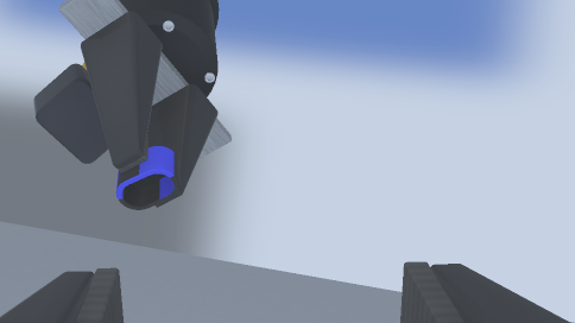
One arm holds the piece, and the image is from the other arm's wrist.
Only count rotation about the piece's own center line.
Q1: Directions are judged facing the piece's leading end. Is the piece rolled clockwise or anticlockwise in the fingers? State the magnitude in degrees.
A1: clockwise, 5 deg
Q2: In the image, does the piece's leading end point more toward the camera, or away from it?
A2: toward
